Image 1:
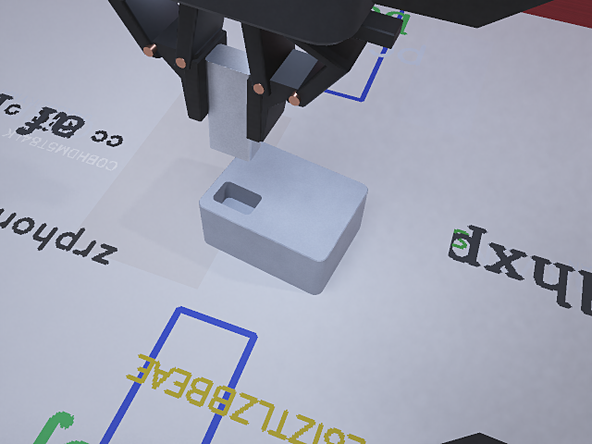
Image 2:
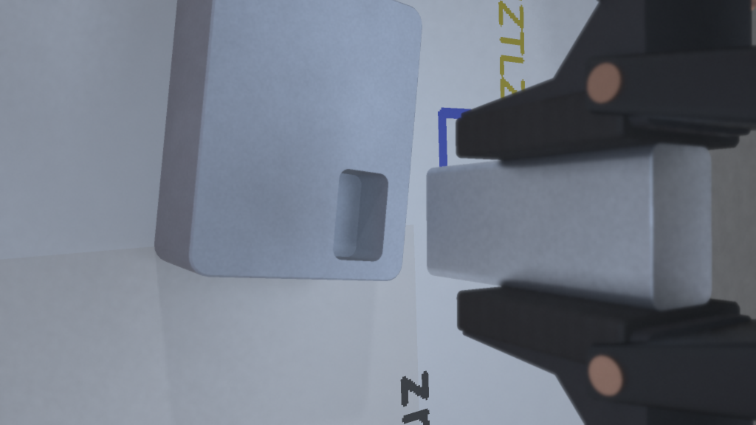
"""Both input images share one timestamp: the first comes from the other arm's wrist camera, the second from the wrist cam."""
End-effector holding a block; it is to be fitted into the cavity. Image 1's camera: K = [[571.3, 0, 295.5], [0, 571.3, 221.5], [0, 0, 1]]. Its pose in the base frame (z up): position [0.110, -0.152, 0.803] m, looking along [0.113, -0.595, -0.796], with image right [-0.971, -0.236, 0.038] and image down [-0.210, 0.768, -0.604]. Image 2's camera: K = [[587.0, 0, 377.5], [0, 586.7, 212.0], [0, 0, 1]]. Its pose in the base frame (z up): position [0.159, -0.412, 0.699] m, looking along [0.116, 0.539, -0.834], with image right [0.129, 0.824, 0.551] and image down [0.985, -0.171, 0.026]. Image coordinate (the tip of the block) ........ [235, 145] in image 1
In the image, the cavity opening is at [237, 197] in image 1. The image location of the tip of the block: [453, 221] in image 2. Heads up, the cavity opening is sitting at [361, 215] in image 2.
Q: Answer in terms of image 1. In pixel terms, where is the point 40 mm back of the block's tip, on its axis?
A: [234, 76]
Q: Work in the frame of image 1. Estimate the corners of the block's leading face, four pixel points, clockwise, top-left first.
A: [221, 130], [262, 144], [249, 162], [208, 147]
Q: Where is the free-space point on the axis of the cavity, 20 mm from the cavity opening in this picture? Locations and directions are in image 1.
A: [235, 172]
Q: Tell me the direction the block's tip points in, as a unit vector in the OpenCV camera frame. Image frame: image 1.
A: [-0.08, 0.63, 0.78]
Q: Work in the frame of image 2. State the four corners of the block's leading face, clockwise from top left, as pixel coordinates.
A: [425, 167], [478, 169], [479, 272], [426, 276]
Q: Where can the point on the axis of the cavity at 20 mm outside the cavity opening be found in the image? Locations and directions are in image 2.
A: [407, 218]
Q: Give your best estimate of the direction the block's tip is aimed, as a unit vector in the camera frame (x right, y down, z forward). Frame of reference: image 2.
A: [-0.52, 0.00, 0.86]
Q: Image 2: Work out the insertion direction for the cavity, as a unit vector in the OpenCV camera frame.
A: [-0.55, -0.03, 0.83]
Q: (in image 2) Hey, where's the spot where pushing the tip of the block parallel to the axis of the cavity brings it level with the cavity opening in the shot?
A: [357, 215]
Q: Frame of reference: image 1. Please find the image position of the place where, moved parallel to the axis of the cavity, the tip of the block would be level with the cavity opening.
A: [238, 196]
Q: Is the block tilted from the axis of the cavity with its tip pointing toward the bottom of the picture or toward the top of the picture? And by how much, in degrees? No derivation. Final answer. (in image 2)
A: Down, 1 degree
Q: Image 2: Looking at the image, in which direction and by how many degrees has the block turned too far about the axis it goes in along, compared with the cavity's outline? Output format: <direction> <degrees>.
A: counterclockwise 5
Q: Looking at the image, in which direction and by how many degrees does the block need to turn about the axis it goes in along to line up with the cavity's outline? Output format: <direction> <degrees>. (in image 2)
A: clockwise 5
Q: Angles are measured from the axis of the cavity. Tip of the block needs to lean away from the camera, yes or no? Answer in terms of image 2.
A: No
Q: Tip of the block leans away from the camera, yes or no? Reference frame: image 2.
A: Yes
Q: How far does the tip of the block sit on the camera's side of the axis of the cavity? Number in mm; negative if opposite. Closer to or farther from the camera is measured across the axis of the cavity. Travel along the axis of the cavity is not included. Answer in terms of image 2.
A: 1.2
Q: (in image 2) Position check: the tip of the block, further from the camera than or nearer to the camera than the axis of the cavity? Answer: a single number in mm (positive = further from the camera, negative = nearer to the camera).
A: -1.2
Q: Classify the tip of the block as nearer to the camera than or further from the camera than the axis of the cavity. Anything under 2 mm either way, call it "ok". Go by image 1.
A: ok
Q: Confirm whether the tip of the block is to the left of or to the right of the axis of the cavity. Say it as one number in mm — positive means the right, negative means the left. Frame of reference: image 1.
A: 0.7
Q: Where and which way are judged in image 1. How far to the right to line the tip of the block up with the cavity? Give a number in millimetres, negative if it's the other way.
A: -0.7
